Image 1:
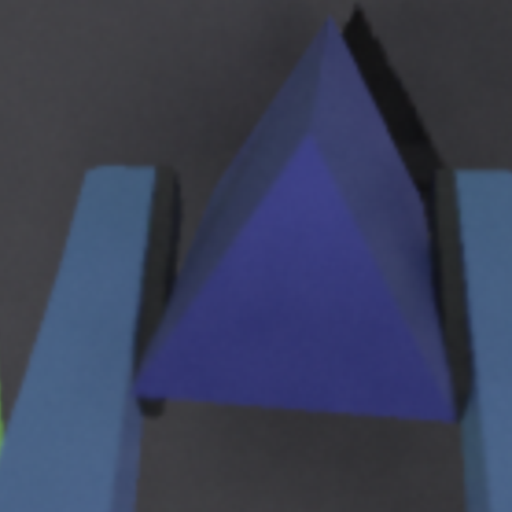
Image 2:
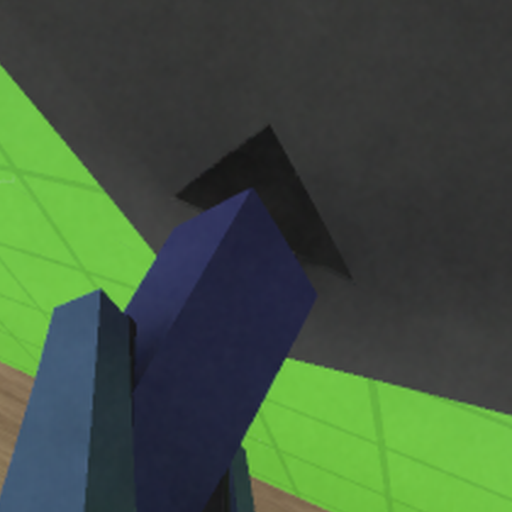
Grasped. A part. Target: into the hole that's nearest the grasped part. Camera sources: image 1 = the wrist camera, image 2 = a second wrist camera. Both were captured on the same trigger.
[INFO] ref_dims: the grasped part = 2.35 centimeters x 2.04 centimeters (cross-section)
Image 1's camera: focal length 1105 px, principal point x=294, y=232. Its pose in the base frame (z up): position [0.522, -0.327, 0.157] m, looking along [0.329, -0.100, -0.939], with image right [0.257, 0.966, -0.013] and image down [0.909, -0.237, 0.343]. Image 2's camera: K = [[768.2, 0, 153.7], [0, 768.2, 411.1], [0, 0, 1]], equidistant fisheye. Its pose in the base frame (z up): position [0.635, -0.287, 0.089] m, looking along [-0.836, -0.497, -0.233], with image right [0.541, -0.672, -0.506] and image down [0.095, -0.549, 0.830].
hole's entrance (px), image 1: x=352, y=154
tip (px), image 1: x=322, y=137
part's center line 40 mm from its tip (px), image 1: x=303, y=274
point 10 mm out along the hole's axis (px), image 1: x=356, y=181
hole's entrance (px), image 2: x=263, y=206
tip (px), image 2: x=247, y=238
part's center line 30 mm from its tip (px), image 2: x=141, y=426
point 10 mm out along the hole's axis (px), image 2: x=228, y=262
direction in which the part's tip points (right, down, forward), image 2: [0.48, -0.85, 0.20]
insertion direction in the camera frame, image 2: [0.51, -0.83, 0.23]
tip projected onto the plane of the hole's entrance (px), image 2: x=257, y=222
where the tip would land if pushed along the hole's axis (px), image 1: x=321, y=130
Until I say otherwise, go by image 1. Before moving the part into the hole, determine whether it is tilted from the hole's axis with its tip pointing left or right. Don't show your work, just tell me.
right
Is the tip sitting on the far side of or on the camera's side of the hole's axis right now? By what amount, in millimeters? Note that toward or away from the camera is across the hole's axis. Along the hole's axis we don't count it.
camera's side, 3.2 mm
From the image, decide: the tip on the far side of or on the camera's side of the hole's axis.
camera's side
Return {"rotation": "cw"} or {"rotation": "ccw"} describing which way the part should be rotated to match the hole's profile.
{"rotation": "ccw"}
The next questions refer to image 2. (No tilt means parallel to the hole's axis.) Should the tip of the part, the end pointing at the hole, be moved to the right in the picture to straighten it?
Yes
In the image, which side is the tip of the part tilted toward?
Left
